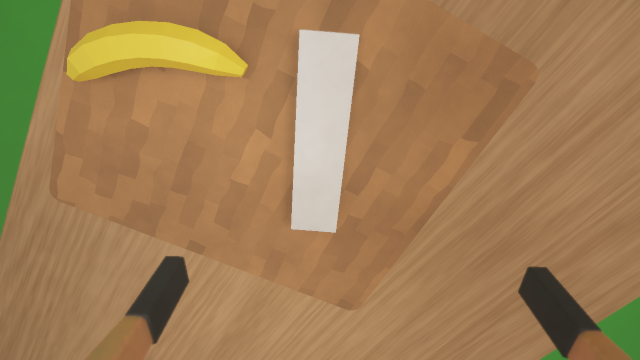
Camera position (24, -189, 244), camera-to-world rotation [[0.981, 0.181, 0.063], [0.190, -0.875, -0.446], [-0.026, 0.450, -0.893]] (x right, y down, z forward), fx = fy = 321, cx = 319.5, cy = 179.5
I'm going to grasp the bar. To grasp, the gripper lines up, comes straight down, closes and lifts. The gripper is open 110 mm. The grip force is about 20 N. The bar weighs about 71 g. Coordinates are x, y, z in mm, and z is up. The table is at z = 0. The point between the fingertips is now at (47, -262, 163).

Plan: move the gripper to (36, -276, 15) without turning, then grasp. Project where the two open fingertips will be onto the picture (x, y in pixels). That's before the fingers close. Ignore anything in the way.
(249, 145) and (393, 148)

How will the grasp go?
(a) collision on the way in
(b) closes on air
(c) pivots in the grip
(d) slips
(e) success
b

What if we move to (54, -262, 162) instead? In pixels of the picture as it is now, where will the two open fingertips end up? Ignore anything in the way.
(210, 269) and (539, 279)

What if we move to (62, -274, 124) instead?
(252, 235) and (493, 241)

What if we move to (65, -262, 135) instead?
(257, 228) and (525, 236)

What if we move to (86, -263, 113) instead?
(310, 212) and (539, 218)
